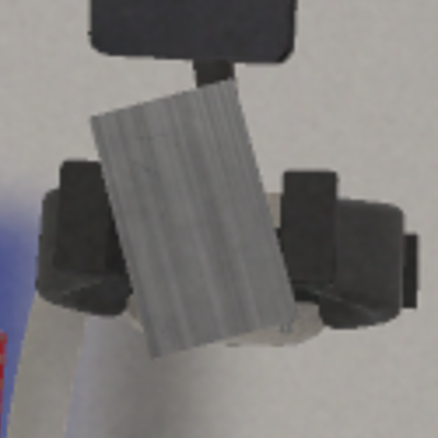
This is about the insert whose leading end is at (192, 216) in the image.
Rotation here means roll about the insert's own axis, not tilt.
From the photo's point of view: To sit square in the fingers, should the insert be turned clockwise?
Yes
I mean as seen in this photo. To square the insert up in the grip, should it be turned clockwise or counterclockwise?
Clockwise
